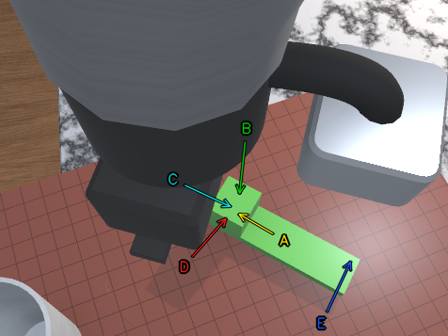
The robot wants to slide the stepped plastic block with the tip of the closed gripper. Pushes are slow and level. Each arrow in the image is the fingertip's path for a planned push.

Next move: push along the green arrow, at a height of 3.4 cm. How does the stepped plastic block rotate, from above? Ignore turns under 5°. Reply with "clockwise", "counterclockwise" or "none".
counterclockwise
